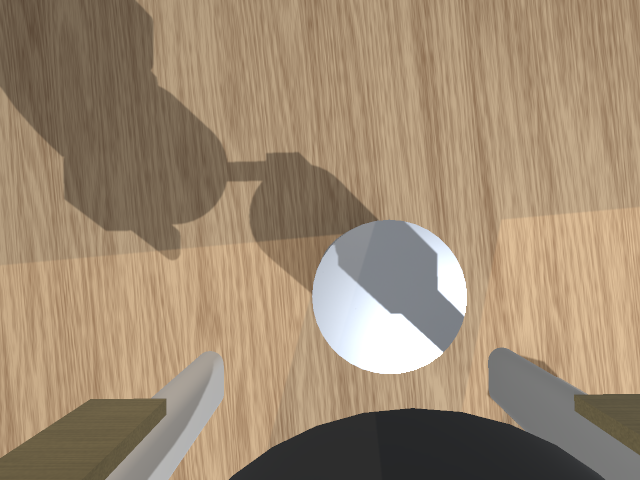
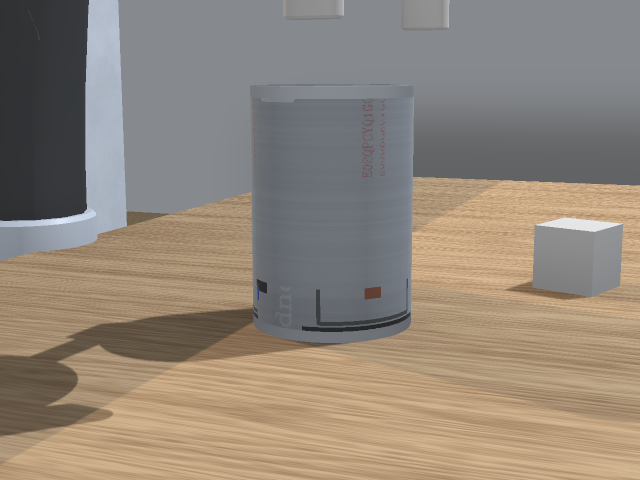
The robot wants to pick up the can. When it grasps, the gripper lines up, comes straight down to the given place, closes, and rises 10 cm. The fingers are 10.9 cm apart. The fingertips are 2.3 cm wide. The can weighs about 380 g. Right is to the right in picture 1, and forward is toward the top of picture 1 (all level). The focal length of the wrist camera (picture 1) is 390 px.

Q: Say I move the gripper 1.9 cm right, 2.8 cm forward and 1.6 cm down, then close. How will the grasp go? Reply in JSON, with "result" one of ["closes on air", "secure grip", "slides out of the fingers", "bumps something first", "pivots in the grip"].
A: {"result": "closes on air"}

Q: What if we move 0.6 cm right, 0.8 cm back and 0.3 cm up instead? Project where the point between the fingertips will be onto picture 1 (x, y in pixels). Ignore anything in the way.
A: (370, 398)

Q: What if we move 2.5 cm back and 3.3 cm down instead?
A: (350, 403)

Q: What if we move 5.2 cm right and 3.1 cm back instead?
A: (480, 453)

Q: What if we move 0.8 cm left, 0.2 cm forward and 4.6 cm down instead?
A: (333, 342)
